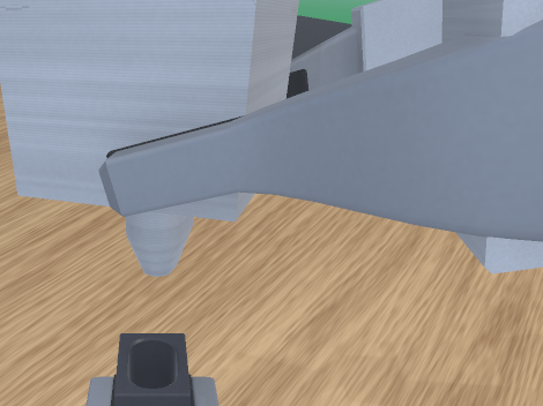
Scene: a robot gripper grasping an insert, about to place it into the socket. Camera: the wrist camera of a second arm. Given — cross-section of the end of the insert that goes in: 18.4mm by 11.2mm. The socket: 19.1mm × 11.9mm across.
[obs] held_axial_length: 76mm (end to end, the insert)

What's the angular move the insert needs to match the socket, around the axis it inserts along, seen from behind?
20.9 degrees counterclockwise
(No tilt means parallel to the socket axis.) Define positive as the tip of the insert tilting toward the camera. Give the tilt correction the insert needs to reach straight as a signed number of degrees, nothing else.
-2.6
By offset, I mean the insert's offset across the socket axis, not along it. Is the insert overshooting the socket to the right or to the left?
right
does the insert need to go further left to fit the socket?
yes
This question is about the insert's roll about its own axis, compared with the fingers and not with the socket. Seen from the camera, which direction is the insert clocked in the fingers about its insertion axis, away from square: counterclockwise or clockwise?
clockwise
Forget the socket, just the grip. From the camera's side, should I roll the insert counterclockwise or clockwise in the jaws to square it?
counterclockwise
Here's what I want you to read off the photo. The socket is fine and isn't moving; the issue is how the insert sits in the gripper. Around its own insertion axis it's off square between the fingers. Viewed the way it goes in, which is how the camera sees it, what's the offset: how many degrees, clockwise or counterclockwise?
8.4 degrees clockwise
